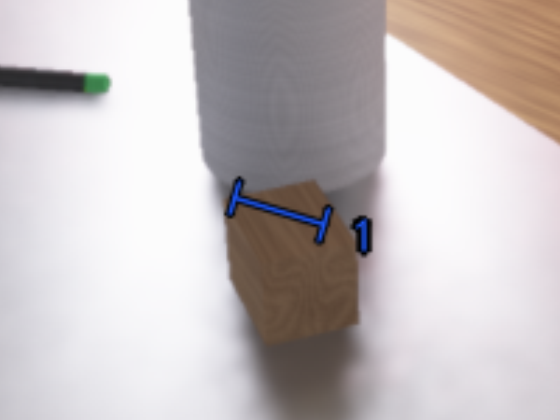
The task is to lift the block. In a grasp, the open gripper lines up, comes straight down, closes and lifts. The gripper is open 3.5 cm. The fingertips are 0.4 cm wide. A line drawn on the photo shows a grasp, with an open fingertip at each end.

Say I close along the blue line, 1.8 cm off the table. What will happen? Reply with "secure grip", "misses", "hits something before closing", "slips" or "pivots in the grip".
hits something before closing
